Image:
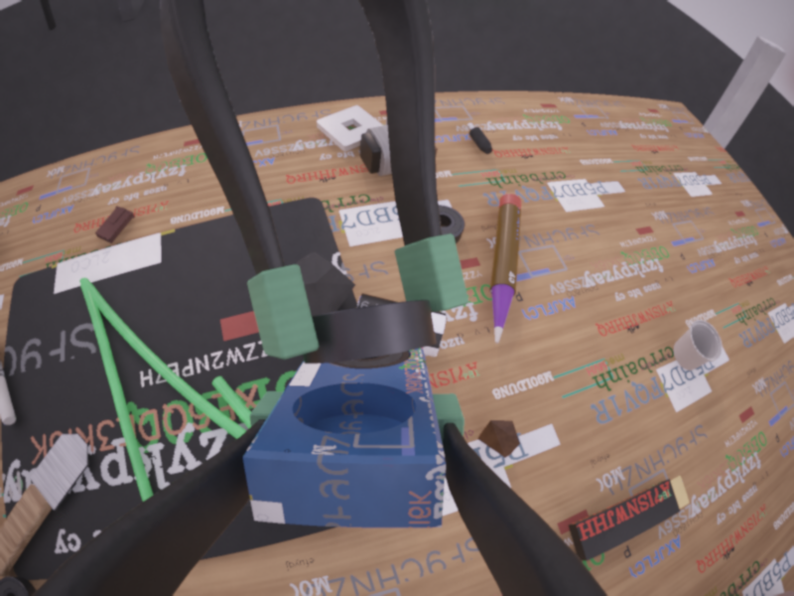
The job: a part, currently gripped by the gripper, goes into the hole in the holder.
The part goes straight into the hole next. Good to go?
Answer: No. Tilt the part's tail end 8° right and 14° to the near side, pivoting on its leading end. Move the part 4.4 mm left and 6.4 mm to the far side. Then push it straight in.
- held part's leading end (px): (370, 352)
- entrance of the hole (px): (354, 405)
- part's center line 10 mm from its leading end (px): (363, 310)
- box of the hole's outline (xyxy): [292, 382, 415, 434]
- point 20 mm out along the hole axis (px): (351, 331)
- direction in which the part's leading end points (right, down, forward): [0.15, 0.99, -0.06]
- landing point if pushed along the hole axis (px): (371, 415)
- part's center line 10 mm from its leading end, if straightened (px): (369, 311)
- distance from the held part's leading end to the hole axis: 7.7 mm
